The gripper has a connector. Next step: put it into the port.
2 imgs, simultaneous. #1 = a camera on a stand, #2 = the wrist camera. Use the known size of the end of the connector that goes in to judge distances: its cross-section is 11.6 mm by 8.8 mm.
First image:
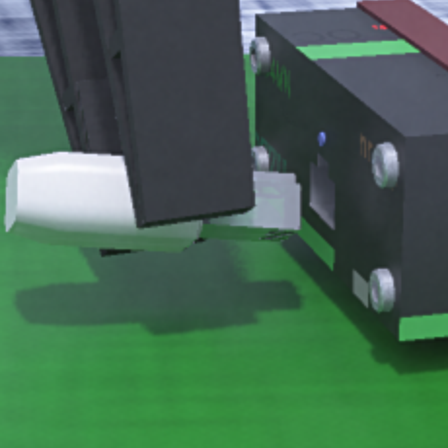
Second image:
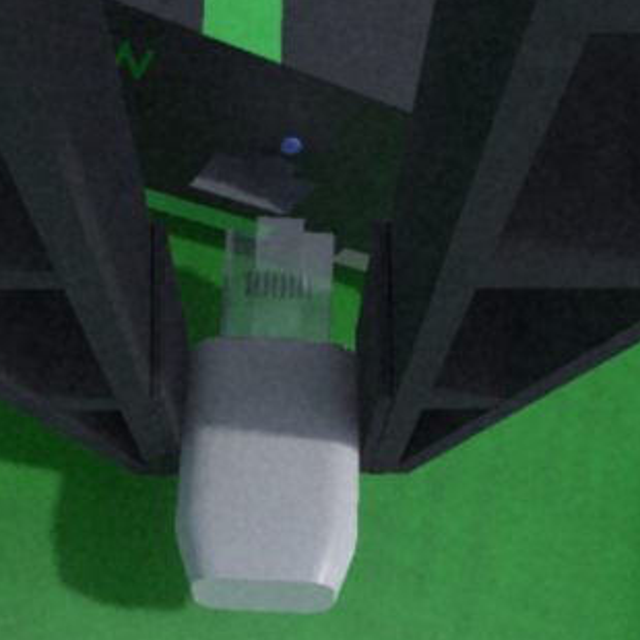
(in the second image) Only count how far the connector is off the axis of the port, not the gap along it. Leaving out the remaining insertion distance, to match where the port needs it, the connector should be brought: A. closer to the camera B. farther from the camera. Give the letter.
A
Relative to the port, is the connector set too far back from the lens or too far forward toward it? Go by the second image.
Too far back from the lens, 2.9 mm.
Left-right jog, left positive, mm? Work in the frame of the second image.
3.1 mm
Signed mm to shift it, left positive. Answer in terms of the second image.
3.1 mm
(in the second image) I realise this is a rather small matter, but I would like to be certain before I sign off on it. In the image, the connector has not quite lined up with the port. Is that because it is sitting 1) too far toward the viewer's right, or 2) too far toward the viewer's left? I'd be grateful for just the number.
1
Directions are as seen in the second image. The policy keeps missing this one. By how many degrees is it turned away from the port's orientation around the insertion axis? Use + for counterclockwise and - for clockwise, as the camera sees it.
27°
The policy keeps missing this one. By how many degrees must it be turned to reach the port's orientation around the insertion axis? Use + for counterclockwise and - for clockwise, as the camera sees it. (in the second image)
-27°
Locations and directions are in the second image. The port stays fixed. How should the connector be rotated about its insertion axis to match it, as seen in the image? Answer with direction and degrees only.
clockwise 27 degrees
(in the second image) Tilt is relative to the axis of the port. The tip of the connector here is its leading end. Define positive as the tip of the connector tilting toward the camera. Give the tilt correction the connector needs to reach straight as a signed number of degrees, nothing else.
8
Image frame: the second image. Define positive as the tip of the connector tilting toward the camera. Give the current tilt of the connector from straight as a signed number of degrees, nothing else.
-8
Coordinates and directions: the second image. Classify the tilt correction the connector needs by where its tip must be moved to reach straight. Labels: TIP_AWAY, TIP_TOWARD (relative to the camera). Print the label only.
TIP_TOWARD
